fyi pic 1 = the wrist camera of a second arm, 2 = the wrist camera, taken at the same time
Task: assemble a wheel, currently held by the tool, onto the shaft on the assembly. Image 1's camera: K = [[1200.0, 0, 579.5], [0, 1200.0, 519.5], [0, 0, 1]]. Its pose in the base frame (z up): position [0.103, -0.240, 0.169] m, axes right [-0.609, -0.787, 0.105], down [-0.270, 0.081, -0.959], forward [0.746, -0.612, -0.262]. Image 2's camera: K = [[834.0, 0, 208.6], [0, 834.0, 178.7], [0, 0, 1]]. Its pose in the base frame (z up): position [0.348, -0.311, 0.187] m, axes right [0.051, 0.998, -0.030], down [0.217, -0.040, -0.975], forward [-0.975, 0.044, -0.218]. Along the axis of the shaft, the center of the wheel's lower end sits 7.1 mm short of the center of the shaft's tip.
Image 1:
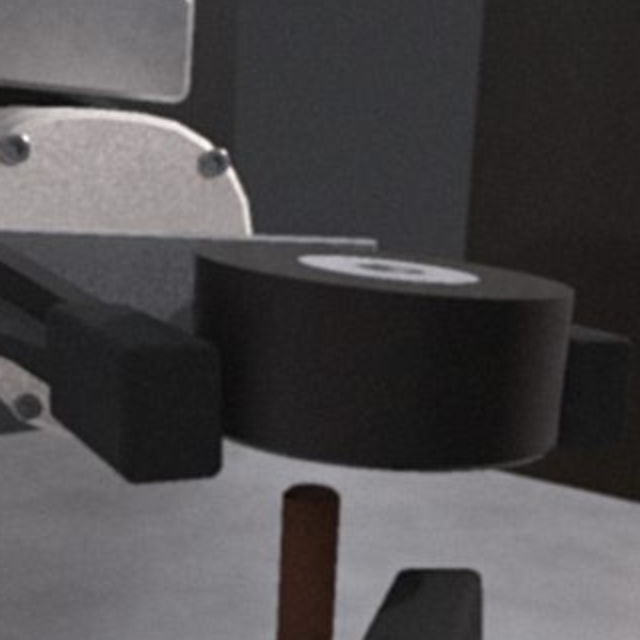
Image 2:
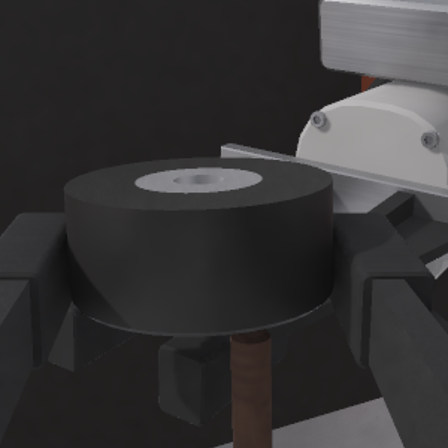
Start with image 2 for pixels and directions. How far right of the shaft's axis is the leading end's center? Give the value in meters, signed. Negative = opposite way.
-0.0075
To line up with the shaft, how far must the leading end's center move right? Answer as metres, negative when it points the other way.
0.0075
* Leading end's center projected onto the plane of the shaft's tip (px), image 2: (203, 331)
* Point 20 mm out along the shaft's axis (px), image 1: (320, 310)
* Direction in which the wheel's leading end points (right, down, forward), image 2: [0.03, 0.98, 0.19]
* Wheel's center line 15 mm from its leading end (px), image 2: (199, 197)
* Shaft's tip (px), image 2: (250, 331)
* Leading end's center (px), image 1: (377, 425)
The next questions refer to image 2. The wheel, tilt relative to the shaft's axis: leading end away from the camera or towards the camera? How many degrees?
Towards, 2 degrees
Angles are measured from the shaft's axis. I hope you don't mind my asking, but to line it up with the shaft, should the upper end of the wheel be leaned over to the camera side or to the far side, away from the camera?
Camera side
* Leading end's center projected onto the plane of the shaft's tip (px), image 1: (373, 485)
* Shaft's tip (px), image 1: (312, 488)
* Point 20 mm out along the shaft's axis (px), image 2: (248, 210)
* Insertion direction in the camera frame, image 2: [0.03, 0.98, 0.22]
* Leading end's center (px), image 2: (202, 289)
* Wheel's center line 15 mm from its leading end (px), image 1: (387, 294)
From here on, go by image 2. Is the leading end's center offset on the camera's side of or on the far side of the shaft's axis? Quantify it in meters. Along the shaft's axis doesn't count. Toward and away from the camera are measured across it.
Far side, 0.0002 m
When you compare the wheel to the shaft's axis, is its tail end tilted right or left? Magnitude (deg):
0 degrees
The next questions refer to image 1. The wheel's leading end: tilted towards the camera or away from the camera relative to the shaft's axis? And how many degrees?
Away, 1 degree
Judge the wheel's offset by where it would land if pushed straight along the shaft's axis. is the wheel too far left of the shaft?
no
